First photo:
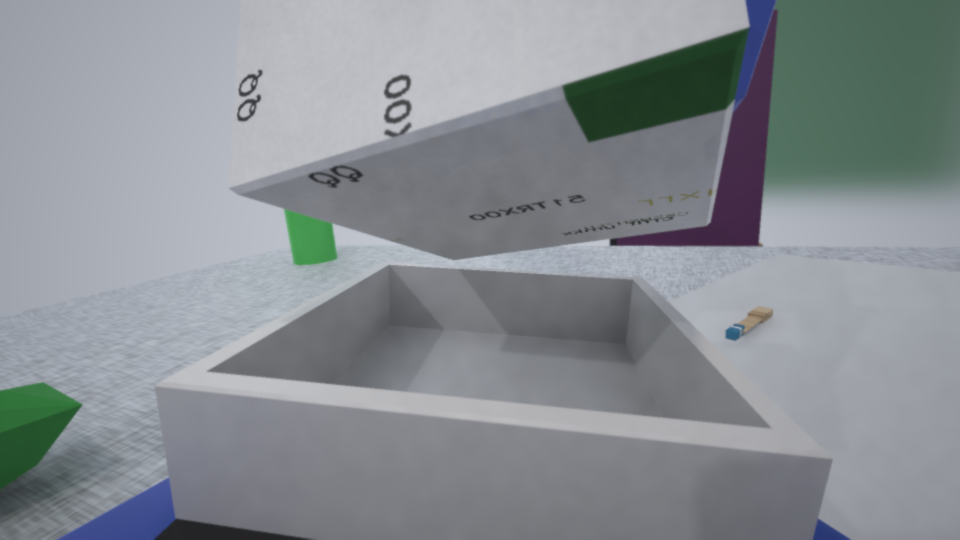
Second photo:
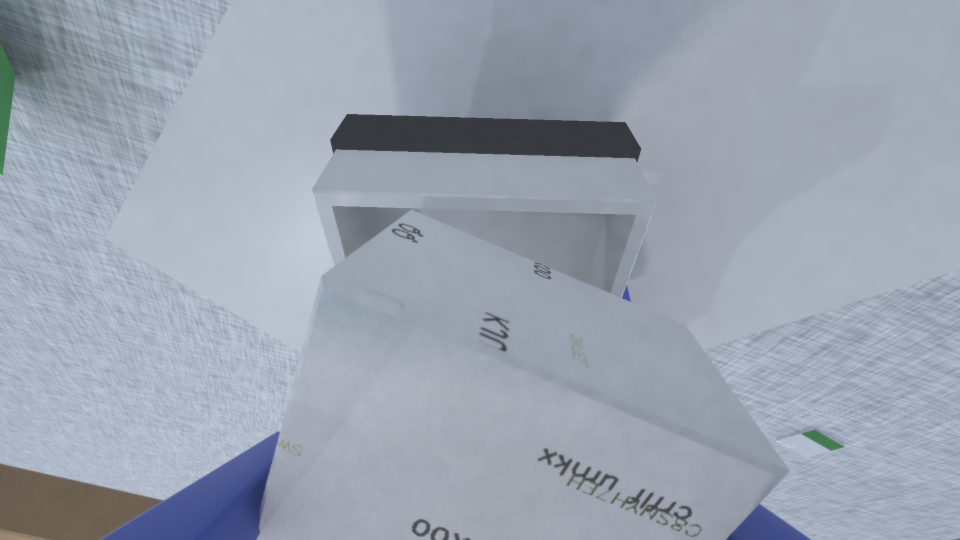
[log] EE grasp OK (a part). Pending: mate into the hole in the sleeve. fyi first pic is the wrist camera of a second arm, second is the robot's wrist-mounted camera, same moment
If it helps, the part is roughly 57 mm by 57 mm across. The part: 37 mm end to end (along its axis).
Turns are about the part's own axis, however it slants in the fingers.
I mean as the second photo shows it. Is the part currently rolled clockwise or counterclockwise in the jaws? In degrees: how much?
Clockwise, 20°
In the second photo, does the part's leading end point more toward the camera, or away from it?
Away
